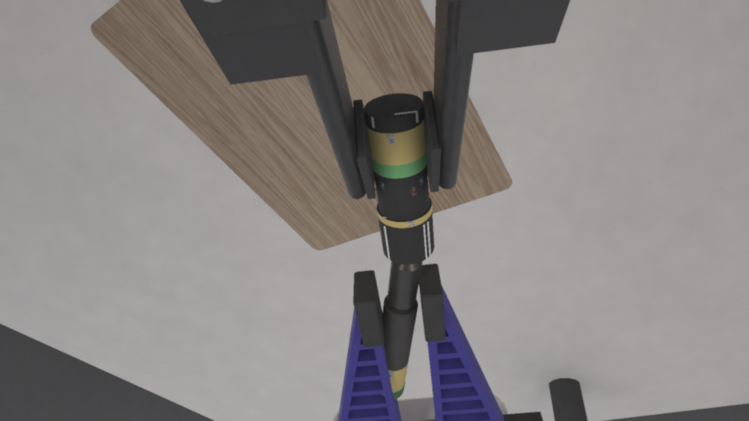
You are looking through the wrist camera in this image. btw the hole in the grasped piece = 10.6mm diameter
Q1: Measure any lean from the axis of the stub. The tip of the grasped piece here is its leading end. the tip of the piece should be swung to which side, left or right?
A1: left
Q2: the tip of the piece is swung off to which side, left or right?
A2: right
